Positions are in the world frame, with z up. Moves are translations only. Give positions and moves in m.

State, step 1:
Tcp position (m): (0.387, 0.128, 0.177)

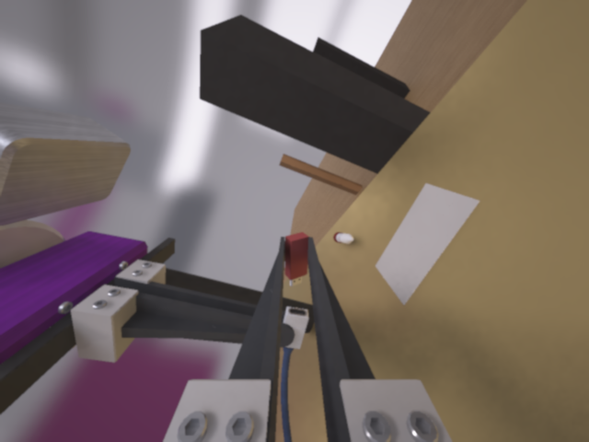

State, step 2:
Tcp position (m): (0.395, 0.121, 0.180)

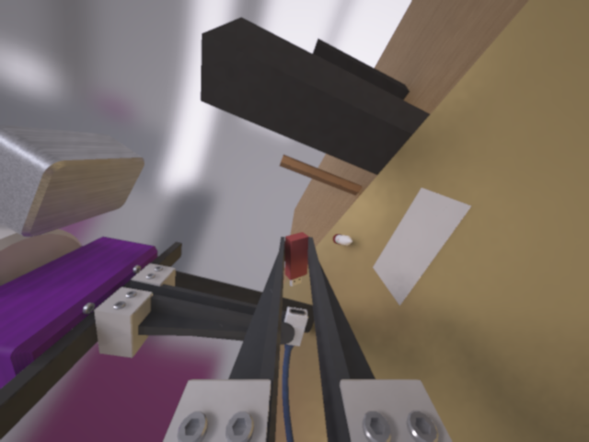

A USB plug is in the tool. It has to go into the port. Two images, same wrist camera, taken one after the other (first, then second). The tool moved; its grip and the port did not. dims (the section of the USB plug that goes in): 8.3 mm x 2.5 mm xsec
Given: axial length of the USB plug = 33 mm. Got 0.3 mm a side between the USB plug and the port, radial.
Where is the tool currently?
(0.395, 0.121, 0.180)
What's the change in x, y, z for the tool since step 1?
(0.008, -0.007, 0.003)
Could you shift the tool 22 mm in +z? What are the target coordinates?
(0.395, 0.121, 0.202)
